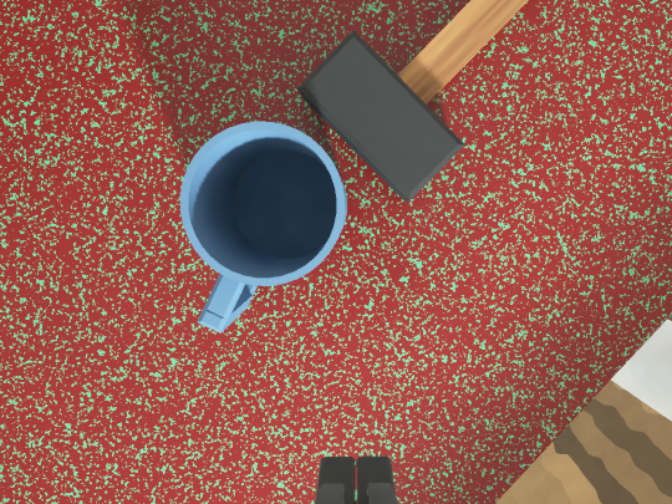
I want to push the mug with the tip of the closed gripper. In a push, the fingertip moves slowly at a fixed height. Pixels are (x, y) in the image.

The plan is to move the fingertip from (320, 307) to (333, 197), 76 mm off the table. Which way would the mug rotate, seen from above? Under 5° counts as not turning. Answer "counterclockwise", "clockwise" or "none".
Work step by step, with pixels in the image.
In the image, it goes mostly up.
The center of mass is at (273, 215). Projected to the push's height, it's at (265, 217).
The push's line passes right of the center of mass.
Pushing up, right of the center of mass, turns it counterclockwise.
Answer: counterclockwise
